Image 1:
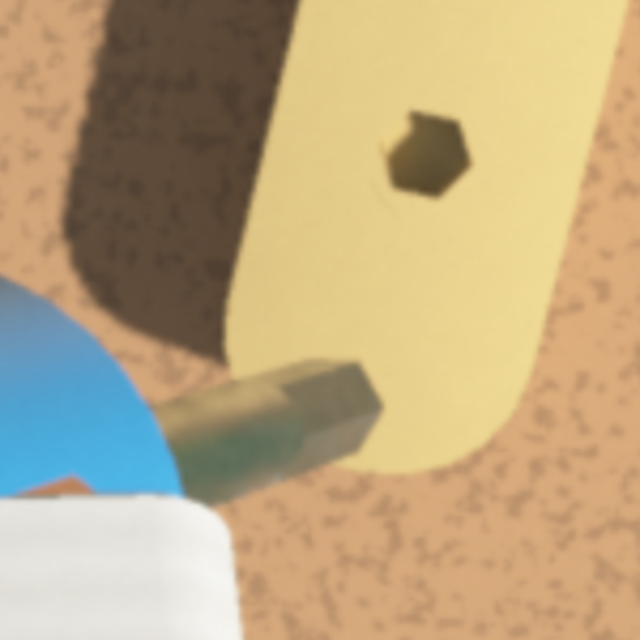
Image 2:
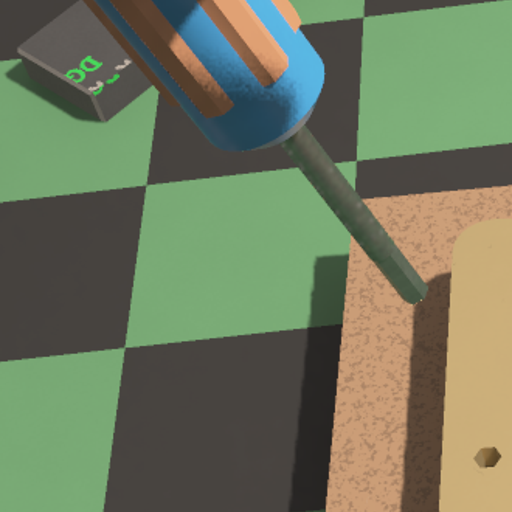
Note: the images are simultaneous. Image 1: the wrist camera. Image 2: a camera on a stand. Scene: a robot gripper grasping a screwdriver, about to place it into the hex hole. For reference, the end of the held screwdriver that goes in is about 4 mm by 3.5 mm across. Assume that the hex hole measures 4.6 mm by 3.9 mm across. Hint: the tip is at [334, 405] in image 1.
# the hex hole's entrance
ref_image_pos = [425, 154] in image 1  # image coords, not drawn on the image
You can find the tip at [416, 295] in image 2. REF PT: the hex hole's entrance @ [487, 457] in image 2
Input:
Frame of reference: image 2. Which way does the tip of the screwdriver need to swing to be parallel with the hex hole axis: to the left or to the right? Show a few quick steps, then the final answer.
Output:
Tip at [416, 295]
50 mm back along its center line: [221, 43]
If it were straight, that would be at [332, 17]
The difference has a component of 115.3 px to the left
At about 8.33 px/mm, that's 115.3 / 8.33 = 13.8 mm
Its back end leans asin(13.8 / 50) = 16° that way, so its tip points to the right
=> left
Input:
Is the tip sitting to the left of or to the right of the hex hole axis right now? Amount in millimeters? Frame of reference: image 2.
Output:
left, 3.2 mm
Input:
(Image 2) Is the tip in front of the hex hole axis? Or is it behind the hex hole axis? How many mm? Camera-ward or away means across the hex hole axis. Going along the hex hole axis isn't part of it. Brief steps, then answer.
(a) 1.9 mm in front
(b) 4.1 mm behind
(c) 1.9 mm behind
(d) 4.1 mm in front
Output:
Tip at [416, 295], hex hole at [487, 457]
Gap along the axis ≈ 44.3 mm
Pushed straight in, it lands at [473, 482]
Its miss has a component of 20.2 px toward the viewer
Scale that way ≈ 4.97 px/mm
Offset = 20.2 / 4.97 = 4.1 mm
=> d
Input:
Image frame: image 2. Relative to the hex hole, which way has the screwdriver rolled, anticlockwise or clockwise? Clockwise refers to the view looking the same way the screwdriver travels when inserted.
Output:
anticlockwise
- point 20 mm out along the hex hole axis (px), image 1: [423, 210]
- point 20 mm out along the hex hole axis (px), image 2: [464, 377]
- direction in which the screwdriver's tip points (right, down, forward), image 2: [0.39, 0.53, 0.75]
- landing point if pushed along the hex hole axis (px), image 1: [358, 240]
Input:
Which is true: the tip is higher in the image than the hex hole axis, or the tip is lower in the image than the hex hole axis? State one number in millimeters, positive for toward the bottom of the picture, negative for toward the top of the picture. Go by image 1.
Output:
4.3
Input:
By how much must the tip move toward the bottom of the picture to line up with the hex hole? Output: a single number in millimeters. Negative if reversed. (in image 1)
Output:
-4.3
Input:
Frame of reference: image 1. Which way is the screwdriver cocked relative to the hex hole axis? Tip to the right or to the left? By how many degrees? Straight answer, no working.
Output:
right, 16°
